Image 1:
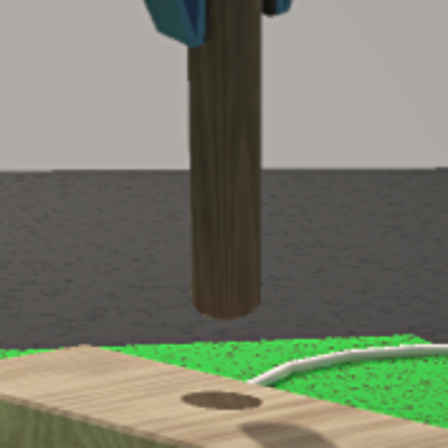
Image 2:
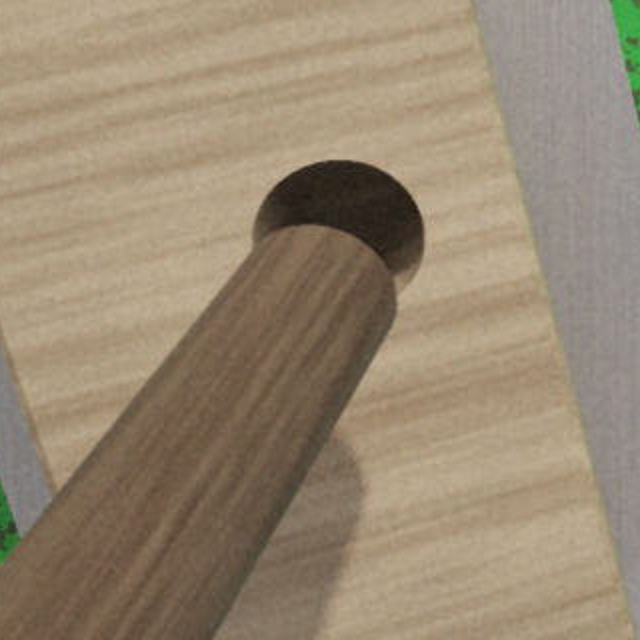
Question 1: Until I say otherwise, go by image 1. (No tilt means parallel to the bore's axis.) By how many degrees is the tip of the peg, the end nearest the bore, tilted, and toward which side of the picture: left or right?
4° to the right

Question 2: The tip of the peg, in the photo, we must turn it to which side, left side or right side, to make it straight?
left

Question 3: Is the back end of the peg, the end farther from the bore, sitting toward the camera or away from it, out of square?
Toward the camera

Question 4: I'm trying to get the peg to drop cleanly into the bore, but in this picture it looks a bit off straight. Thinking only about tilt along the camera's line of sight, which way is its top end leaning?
Toward the camera

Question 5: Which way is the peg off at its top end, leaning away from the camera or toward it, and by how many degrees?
Toward the camera, 20°
